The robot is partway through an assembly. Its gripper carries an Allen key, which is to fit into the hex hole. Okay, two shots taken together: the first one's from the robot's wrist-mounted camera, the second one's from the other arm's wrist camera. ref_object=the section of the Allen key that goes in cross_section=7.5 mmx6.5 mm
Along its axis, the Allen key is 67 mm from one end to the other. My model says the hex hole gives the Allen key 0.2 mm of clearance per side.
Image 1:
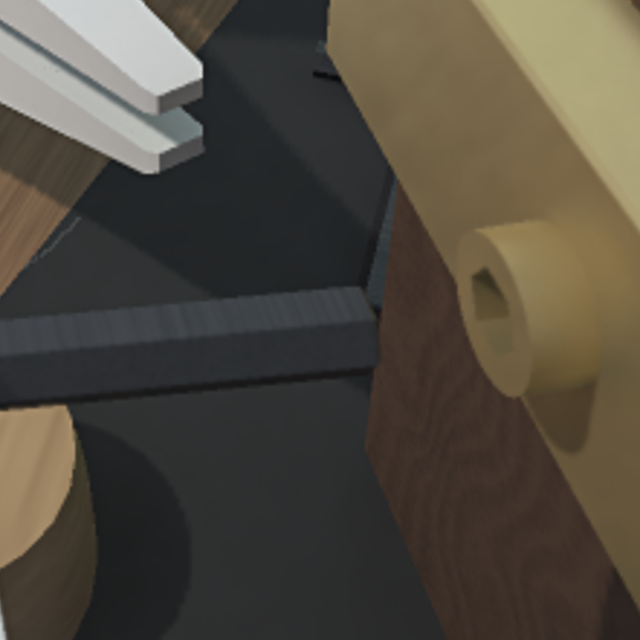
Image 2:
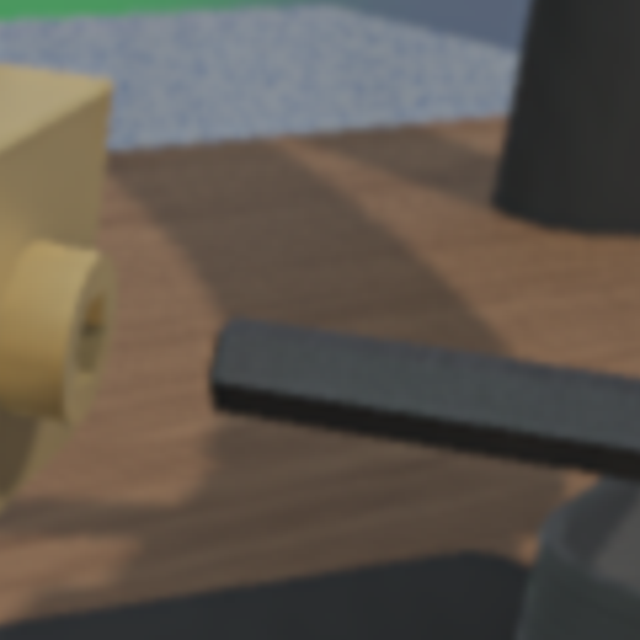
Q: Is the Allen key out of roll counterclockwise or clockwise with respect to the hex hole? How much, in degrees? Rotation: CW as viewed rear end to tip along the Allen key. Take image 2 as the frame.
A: 3 deg counterclockwise
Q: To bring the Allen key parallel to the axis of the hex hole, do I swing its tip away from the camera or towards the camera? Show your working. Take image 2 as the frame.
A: If it were straight, the Allen key would be seen about 79° from end-on
It's seen about 76° from end-on
Its rear end leans 79 - 76 = 3° towards the camera, so its tip points away from the camera
Answer: towards
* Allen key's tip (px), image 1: (367,330)
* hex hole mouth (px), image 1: (491,312)
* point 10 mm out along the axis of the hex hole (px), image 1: (372,330)
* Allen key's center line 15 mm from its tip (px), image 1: (187,347)
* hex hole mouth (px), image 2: (90,339)
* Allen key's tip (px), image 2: (219,363)
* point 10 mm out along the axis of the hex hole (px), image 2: (214,362)
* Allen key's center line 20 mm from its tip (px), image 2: (484,405)
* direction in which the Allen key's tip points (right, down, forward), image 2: [-0.91, -0.20, 0.37]
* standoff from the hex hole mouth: 10.4 mm
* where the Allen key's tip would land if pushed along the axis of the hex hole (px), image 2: (90,340)
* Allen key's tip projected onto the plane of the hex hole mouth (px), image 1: (491,311)
